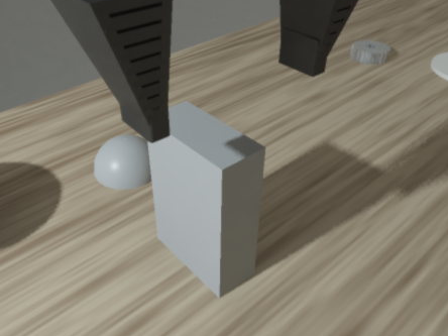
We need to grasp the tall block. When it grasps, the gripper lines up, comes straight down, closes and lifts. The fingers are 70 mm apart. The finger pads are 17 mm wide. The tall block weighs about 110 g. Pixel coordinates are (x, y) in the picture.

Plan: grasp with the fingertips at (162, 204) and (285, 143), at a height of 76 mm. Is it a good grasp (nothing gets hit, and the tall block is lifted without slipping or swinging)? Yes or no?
Yes
